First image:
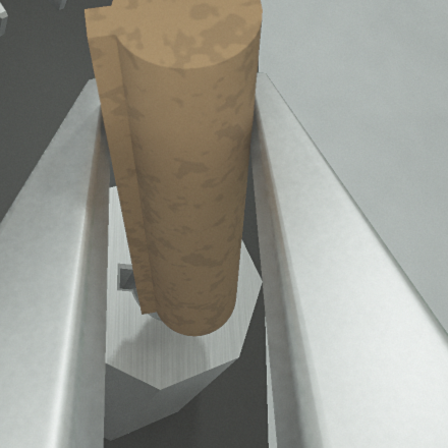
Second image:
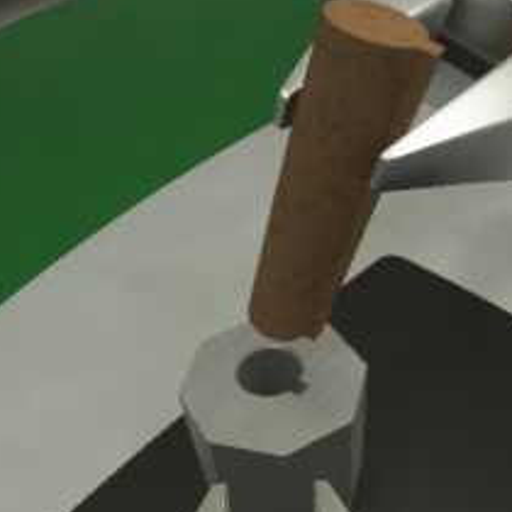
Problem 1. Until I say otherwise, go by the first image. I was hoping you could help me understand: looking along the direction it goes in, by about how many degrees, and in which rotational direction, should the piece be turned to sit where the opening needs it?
7.7° clockwise
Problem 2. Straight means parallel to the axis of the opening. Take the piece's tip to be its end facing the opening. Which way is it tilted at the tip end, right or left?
right
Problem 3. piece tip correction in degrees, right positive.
-18.4
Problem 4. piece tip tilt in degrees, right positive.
18.4
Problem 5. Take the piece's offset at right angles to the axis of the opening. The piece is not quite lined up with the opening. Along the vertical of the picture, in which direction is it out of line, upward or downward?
Downward
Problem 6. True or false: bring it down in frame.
False
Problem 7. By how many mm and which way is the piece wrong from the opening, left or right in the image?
2.1 mm right
